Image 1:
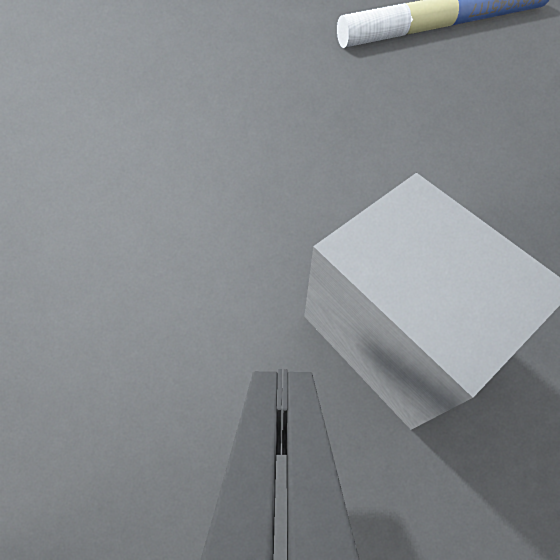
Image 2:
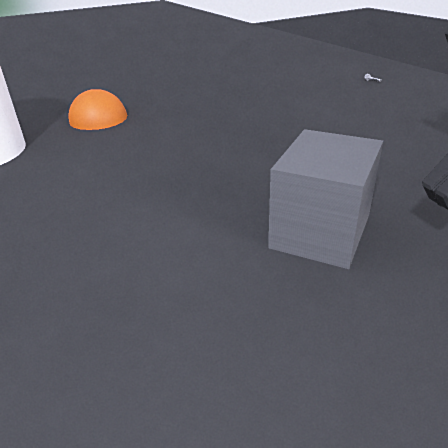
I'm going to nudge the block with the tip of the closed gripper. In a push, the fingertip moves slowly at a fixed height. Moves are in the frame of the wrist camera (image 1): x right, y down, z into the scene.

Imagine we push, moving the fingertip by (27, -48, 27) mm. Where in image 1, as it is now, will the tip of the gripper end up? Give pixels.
(365, 218)

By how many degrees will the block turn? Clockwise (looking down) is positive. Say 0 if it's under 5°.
37

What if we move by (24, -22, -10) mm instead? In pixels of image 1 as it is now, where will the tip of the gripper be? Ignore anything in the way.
(388, 306)

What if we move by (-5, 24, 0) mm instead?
(260, 485)
